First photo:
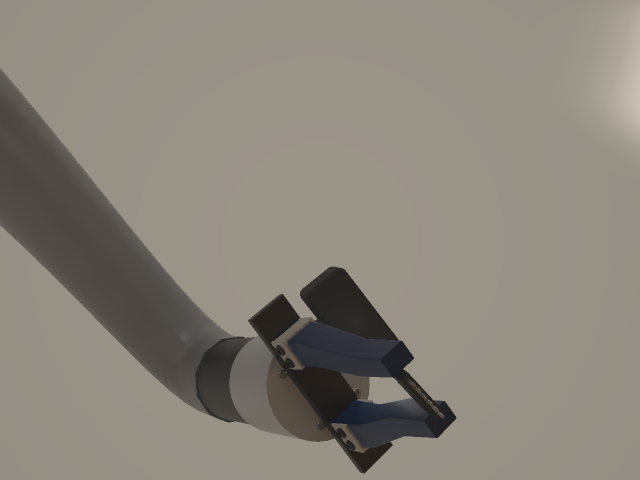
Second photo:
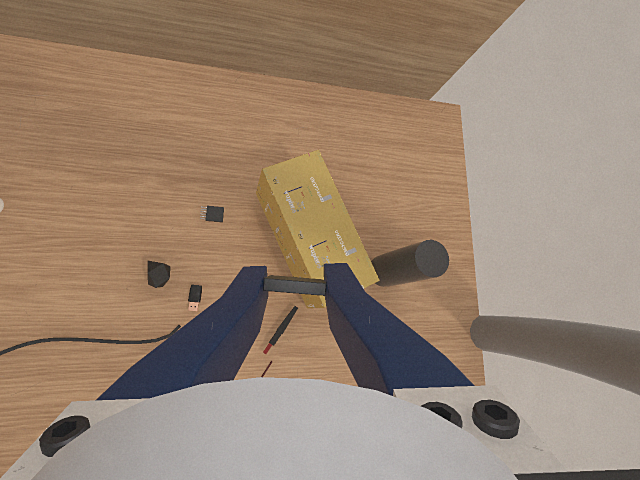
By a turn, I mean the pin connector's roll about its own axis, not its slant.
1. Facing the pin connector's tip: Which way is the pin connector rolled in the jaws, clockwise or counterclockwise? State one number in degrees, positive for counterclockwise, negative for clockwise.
7
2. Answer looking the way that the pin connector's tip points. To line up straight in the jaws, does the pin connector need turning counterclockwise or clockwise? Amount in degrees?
counterclockwise, 7 deg
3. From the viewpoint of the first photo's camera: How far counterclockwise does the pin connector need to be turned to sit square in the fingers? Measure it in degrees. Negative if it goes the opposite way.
-7
